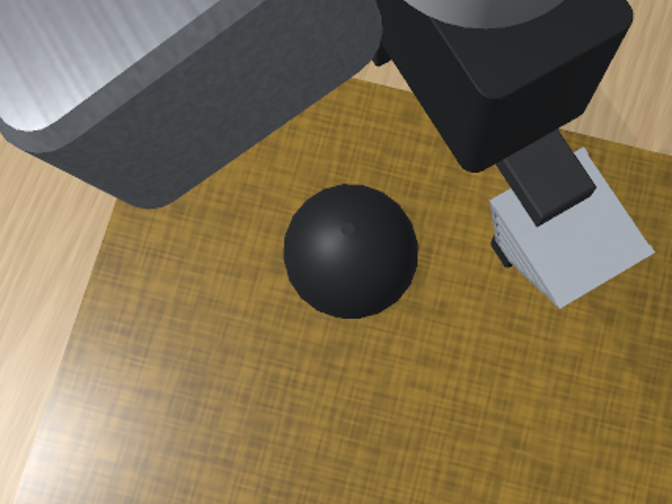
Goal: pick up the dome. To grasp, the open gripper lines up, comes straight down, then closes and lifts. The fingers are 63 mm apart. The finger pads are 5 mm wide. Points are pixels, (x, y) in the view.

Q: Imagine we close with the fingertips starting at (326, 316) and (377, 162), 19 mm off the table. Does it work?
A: No.
